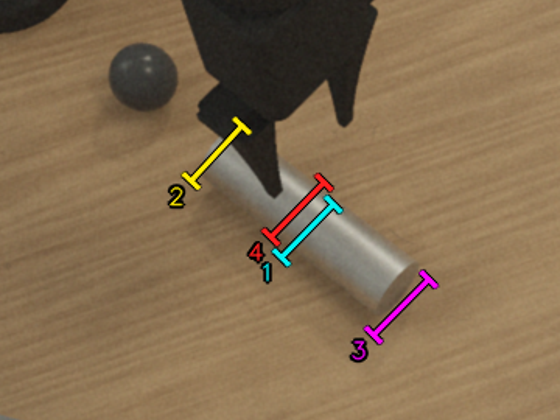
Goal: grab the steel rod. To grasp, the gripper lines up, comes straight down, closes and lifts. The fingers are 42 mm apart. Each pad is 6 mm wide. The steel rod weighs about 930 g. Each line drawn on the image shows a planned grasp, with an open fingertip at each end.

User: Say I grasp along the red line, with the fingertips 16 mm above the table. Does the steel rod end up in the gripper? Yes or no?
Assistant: Yes
